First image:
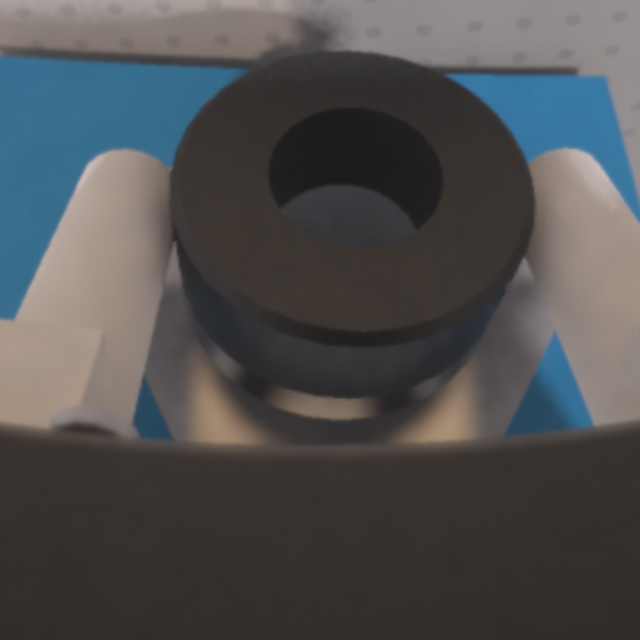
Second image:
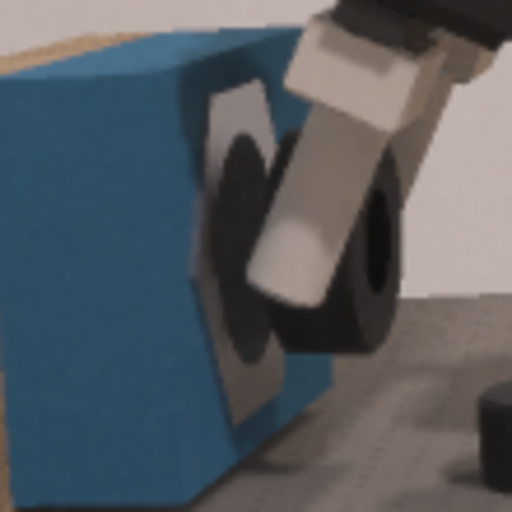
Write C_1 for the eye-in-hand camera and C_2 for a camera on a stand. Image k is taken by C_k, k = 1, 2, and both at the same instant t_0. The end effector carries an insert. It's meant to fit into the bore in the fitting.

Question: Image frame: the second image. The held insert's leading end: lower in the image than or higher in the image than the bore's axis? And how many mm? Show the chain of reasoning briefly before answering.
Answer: Leading end at (294, 240), bore at (248, 248)
Gap along the axis ≈ 8.5 mm
Pushed straight in, it lands at (247, 242)
Its miss has a component of 6.6 px toward the top of the picture
Scale that way ≈ 5.64 px/mm
Offset = 6.6 / 5.64 = 1.2 mm
Answer: Higher, 1.2 mm
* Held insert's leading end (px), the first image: (343, 247)
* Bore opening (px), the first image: (340, 269)
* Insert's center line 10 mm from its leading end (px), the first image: (351, 201)
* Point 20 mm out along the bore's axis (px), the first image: (350, 188)
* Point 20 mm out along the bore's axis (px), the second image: (357, 244)
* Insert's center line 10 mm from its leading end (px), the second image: (348, 241)
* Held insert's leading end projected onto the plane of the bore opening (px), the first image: (339, 277)
